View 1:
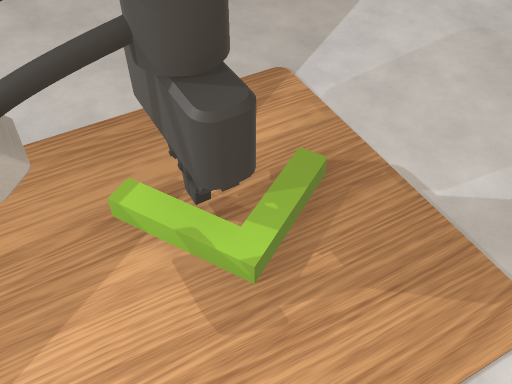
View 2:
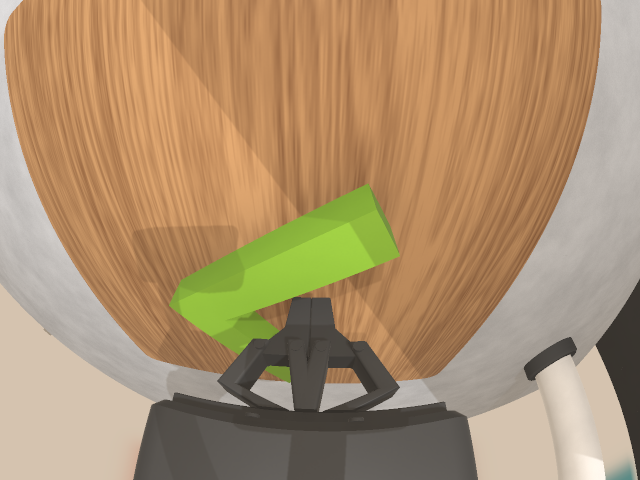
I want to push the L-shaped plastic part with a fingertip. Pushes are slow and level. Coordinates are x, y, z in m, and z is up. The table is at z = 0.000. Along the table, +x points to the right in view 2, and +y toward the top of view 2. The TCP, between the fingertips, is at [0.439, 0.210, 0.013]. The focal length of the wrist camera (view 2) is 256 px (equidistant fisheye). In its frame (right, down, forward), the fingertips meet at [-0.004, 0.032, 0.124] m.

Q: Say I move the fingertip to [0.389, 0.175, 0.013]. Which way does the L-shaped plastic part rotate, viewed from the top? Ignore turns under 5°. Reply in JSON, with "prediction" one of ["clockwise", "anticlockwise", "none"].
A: {"prediction": "none"}
